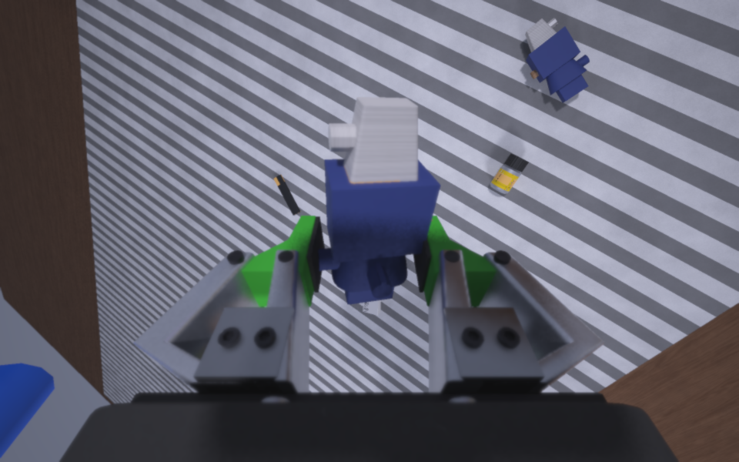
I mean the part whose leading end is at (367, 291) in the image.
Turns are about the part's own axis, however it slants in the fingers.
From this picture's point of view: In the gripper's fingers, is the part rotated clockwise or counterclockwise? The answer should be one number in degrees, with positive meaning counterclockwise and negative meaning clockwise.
13
